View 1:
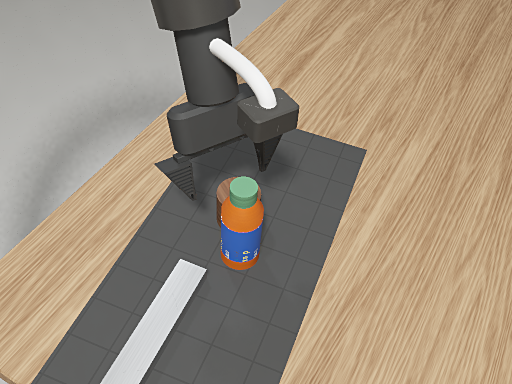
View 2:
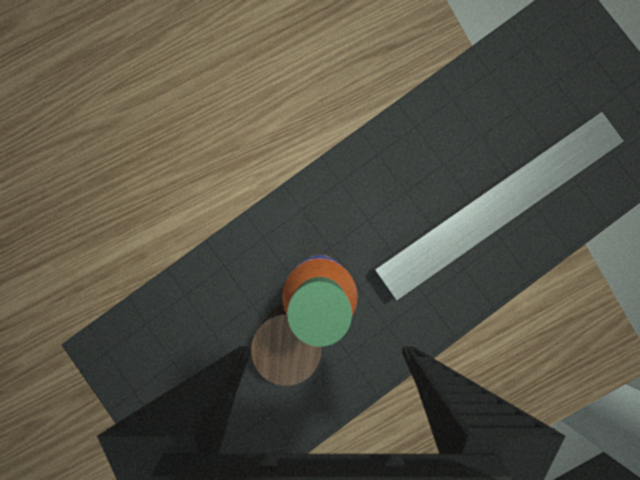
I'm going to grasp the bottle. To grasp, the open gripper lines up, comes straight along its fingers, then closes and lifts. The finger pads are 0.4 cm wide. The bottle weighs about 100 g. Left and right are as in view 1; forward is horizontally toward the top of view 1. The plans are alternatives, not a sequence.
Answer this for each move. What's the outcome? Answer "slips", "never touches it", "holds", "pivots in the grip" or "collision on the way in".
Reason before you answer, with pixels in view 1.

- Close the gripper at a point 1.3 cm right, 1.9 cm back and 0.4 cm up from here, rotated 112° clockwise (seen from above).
Open fingertips: (235, 169) and (247, 226)
Their height above the table: 10.2 cm
Way in: clear.
The fingers overlap it by 1.3 cm from their tips.
Width at the pads: 2.7 cm
Once gripped, the pads press on it head-on.
Weight: about 100 g
Center of mass: (241, 226)
The pads can hold that.
Answer: holds

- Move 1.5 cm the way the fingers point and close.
Open fingertips: (199, 210) and (262, 183)
Their height above the table: 8.4 cm
Way in: clear.
The fingers overlap it by 0.5 cm from their tips.
They meet a corner or a slope.
That's too steep for friction to hold.
Answer: slips

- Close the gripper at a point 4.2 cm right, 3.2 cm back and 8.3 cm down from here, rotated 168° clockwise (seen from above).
Open fingertips: (240, 277) and (288, 239)
Their height above the table: 1.5 cm
Way in: clear.
Between the pads: nothing. They close 0.7 cm to the side of it.
Answer: never touches it

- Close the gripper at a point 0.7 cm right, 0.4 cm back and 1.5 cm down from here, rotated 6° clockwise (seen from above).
Open fingertips: (201, 208) and (267, 186)
Their height above the table: 8.3 cm
Way in: clear.
The fingers overlap it by 0.7 cm from their tips.
They meet a corner or a slope.
That's too steep for friction to hold.
Answer: slips

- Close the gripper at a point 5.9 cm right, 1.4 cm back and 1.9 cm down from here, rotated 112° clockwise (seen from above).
Open fingertips: (278, 182) and (293, 237)
Their height above the table: 7.8 cm
Way in: clear.
Between the pads: nothing. They close 2.7 cm to the side of it.
Answer: never touches it
